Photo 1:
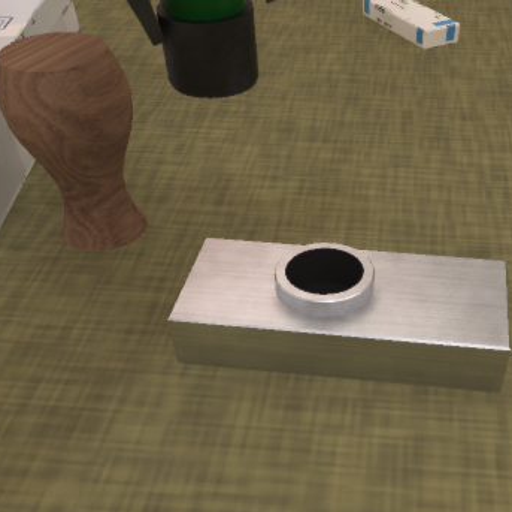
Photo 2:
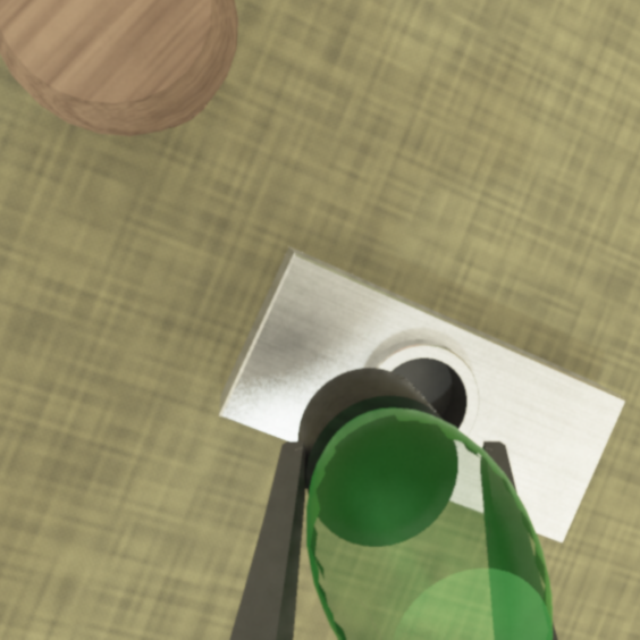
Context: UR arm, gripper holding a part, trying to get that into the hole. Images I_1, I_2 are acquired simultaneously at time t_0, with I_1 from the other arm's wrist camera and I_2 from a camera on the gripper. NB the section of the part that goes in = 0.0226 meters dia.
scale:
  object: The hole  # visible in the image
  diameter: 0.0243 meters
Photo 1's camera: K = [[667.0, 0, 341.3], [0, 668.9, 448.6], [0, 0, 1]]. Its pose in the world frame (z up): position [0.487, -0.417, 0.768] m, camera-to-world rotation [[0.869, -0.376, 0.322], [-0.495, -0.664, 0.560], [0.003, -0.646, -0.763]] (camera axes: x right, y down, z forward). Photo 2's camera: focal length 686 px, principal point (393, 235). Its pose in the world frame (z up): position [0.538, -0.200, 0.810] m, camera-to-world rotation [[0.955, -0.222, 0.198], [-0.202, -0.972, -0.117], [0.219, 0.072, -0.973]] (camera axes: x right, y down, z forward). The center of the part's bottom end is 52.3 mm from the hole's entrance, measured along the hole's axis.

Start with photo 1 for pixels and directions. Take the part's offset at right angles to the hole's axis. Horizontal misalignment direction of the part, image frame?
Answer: left

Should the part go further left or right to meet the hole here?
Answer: right

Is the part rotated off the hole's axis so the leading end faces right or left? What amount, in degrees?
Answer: 0 degrees

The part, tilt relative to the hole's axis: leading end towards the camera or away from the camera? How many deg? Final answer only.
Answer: 0 degrees

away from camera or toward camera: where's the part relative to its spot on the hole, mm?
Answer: away from camera, 9 mm

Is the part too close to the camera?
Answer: No.

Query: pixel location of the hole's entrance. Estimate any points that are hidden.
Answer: (324, 270)

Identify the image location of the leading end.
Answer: (214, 80)

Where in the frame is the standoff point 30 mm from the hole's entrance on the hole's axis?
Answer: (322, 176)

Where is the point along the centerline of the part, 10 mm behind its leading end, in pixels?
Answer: (208, 35)

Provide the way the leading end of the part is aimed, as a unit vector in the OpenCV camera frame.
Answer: [-0.01, 0.64, 0.77]

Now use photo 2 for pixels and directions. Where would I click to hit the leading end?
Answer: (364, 431)

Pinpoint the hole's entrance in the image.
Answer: (421, 405)

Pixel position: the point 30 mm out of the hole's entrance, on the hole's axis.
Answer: (458, 449)

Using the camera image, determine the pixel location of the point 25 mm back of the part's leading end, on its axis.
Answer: (397, 499)

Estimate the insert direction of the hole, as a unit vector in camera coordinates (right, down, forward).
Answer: [-0.22, -0.07, 0.97]

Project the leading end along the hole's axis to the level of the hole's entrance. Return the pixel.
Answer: (326, 356)

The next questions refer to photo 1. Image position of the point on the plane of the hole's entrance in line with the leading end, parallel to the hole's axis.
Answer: (238, 259)

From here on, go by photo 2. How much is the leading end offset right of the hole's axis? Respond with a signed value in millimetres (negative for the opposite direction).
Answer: -24

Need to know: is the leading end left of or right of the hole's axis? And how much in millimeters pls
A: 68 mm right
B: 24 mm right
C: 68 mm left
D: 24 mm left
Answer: D
